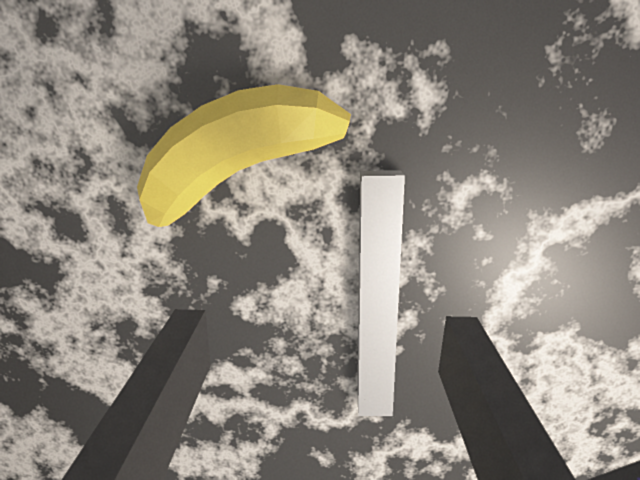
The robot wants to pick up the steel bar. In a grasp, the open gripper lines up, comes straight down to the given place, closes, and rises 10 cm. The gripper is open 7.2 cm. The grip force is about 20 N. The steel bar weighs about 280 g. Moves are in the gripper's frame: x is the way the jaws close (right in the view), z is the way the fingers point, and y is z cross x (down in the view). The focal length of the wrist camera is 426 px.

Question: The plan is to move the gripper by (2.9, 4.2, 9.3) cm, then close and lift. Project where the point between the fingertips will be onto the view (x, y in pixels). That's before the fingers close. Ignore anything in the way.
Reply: (378, 307)

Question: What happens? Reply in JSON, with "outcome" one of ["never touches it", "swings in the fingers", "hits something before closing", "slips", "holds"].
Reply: {"outcome": "holds"}
